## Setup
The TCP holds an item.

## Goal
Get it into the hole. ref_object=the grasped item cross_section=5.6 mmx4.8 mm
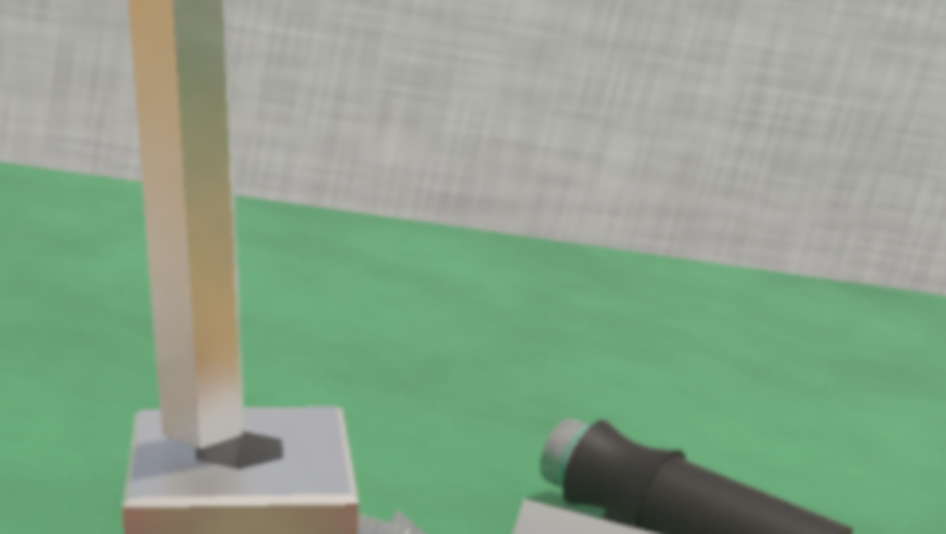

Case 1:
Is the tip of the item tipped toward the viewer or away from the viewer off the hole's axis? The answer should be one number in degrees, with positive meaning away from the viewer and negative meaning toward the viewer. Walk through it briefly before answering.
If it were straight, the item would be seen about 68° from end-on
It's seen about 56° from end-on
Its back end leans 68 - 56 = 12° toward the viewer, so its tip points away from the viewer
So: 12
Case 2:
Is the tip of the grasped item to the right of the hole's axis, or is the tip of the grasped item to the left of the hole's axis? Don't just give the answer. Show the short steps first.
Tip at x=203, y=426, hole at x=239, y=449
Gap along the axis ≈ 1.7 mm
Pushed straight in, it lands at x=204, y=451
Its miss has a component of 35.1 px to the left
Scale that way ≈ 16.08 px/mm
Offset = 35.1 / 16.08 = 2.2 mm
So: left
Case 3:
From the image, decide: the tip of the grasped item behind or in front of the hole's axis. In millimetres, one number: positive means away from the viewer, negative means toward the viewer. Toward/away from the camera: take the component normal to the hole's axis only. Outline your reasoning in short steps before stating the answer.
Tip at x=203, y=426, hole at x=239, y=449
Gap along the axis ≈ 1.7 mm
Pushed straight in, it lands at x=204, y=451
Its miss has a component of 1.3 px toward the viewer
Scale that way ≈ 6.36 px/mm
Offset = 1.3 / 6.36 = 0.2 mm
So: -0.2
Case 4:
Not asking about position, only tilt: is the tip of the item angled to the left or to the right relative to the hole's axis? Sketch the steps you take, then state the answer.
Tip at x=203, y=426
20 mm back along its center line: x=185, y=120
If it were straight, that would be at x=195, y=99
The difference has a component of 9.6 px to the left
At about 18.02 px/mm, that's 9.6 / 18.02 = 0.5 mm
Its back end leans asin(0.5 / 20) = 1° that way, so its tip points to the right
So: right
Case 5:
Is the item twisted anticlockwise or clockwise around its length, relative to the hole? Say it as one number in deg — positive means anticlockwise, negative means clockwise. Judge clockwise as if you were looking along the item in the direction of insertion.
-3
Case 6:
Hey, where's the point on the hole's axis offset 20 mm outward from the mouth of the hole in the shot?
x=234, y=127
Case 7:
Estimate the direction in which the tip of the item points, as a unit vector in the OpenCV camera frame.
[0.05, 0.82, 0.58]
